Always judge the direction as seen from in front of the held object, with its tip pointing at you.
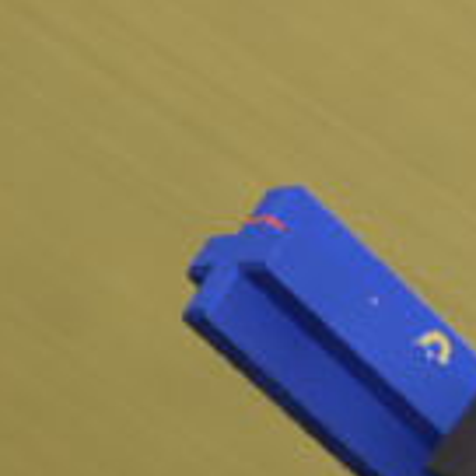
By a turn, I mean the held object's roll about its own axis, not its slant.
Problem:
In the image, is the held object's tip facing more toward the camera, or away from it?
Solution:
Toward

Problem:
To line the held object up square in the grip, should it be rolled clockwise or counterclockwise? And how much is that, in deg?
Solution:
Clockwise, 8°
